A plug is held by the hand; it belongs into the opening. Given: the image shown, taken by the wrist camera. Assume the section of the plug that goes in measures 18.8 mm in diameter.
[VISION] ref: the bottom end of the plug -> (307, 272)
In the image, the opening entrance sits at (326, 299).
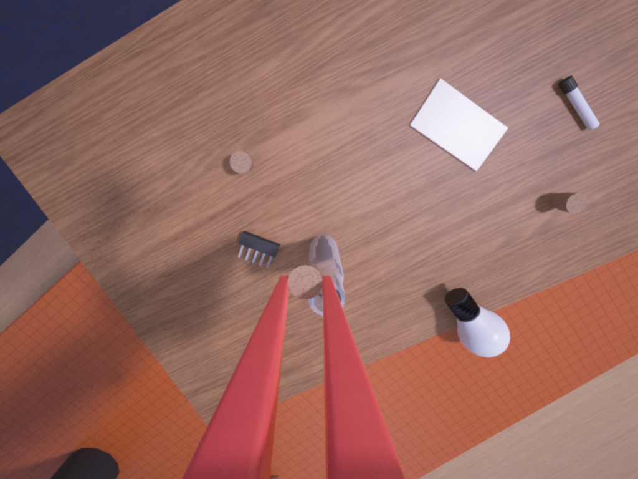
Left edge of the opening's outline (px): (312, 299)
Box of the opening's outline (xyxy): [312, 286, 341, 312]
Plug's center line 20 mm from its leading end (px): (305, 280)
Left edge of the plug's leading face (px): (295, 272)
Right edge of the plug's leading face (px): (318, 272)
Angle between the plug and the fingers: 28°
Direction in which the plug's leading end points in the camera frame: [0.00, -0.10, 0.99]
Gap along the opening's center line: 1 mm
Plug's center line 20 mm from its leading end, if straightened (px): (306, 285)
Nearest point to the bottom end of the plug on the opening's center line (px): (326, 300)
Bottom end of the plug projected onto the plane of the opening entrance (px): (307, 271)

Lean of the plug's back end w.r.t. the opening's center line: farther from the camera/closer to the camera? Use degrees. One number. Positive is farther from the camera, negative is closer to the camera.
-9

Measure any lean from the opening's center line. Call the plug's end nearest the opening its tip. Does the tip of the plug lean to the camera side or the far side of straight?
It leans to the far side, by 9°.

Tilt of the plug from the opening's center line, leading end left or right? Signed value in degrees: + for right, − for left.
1

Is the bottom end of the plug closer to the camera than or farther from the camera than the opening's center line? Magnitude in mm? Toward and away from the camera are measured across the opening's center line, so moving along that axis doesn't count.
Closer, 20 mm

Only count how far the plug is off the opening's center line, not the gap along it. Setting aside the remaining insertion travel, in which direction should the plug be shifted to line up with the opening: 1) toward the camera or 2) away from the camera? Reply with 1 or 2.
2
